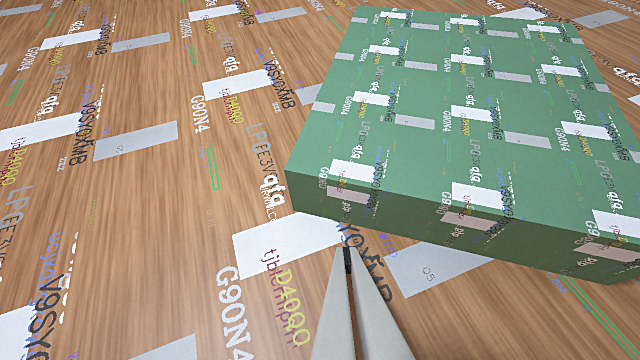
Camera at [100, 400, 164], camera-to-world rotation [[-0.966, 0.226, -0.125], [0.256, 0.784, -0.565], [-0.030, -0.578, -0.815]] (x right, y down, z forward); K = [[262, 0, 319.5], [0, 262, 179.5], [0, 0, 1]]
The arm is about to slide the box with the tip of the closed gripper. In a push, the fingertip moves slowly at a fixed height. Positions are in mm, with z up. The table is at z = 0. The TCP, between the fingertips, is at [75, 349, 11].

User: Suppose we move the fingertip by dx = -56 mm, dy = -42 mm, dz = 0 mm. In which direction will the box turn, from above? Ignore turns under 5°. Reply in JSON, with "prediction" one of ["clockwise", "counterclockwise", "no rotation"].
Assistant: {"prediction": "no rotation"}
